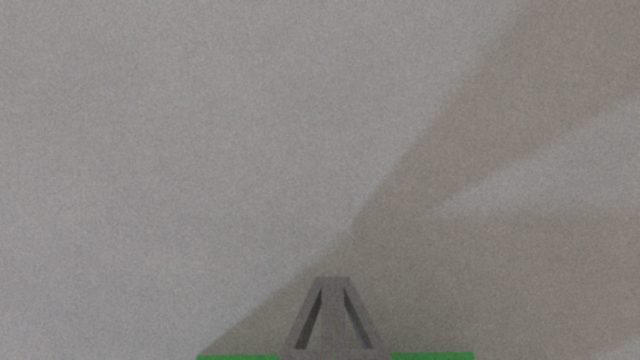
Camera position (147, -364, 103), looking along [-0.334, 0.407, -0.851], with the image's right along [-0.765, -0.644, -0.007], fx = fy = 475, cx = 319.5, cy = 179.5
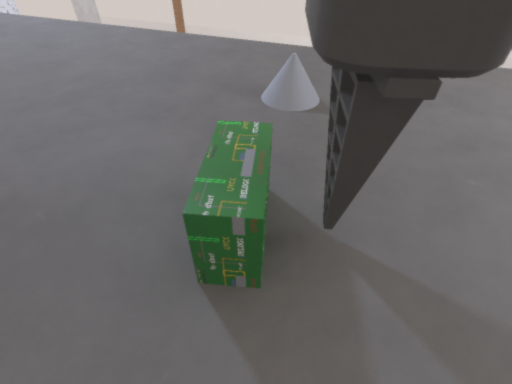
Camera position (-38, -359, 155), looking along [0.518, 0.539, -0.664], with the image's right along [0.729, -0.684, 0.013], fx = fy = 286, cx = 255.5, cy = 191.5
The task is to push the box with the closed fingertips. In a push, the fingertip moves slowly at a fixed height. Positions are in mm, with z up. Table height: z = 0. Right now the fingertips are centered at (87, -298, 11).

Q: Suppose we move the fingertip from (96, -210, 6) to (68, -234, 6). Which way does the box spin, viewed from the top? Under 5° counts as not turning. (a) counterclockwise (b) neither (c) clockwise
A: b
